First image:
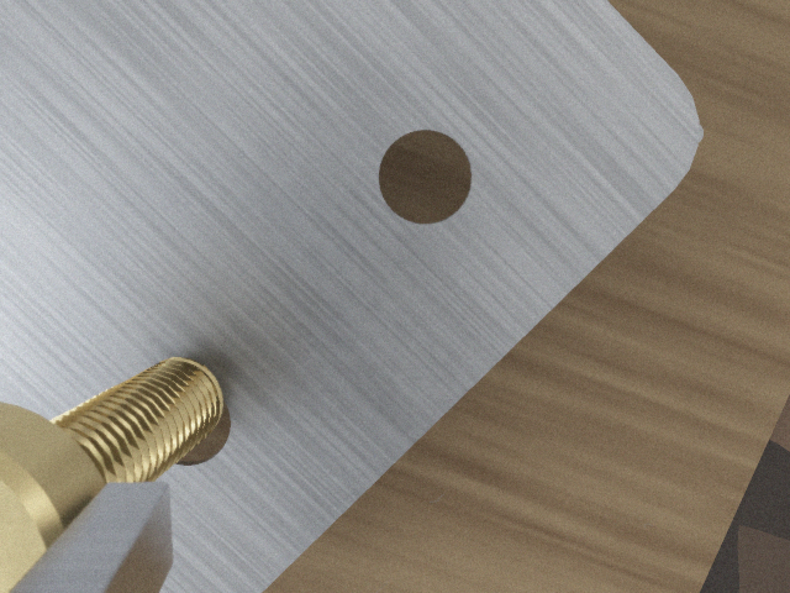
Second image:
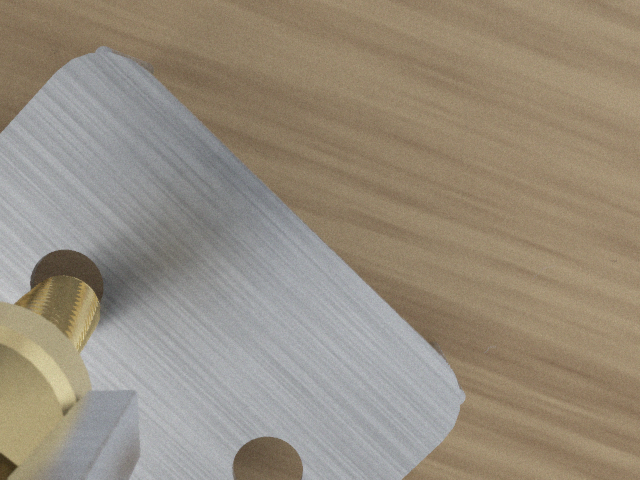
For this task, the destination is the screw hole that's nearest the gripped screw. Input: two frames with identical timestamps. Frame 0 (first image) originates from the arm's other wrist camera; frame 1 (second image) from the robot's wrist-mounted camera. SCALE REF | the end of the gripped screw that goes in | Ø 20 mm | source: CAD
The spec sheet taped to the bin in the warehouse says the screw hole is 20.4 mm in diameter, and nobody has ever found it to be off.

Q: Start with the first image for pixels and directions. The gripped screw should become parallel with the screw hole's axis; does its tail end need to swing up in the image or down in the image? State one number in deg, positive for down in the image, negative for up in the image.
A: 0
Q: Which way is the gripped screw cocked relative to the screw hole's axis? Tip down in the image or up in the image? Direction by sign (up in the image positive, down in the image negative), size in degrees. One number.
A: 0
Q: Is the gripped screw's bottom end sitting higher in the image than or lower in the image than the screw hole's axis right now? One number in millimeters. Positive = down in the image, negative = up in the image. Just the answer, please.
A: -6.0
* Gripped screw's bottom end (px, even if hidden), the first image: x=182, y=399
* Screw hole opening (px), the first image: x=185, y=422
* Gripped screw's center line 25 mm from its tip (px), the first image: x=133, y=433
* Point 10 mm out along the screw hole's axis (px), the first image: x=174, y=435
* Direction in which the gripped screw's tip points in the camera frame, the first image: [0.15, -0.15, 0.98]
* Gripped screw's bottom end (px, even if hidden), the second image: x=64, y=309
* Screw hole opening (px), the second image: x=66, y=285
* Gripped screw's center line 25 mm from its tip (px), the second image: x=42, y=334
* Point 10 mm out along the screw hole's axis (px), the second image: x=53, y=293
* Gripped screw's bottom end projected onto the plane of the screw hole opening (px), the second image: x=67, y=307
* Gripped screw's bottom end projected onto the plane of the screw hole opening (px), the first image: x=185, y=396
